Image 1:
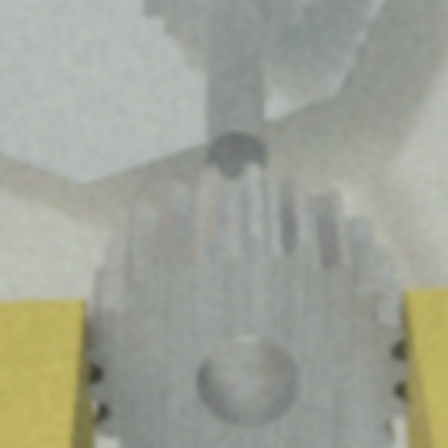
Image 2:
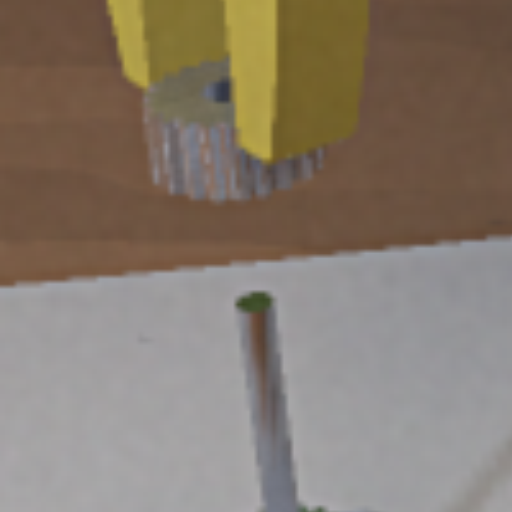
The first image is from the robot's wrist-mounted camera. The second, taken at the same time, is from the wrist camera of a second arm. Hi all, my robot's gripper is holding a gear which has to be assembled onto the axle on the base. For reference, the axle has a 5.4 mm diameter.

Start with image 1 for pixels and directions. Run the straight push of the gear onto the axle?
Yes. It's lined up and straight, so slide it straight on.
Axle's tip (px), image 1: (236, 158)
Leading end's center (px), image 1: (245, 299)
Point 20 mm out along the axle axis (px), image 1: (242, 288)
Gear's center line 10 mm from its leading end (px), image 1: (248, 378)
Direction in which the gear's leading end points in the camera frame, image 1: [0.04, -0.30, 0.95]
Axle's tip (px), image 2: (255, 302)
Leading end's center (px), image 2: (238, 161)
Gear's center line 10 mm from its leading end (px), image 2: (230, 92)
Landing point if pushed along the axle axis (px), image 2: (254, 301)
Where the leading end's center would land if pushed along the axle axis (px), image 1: (239, 158)
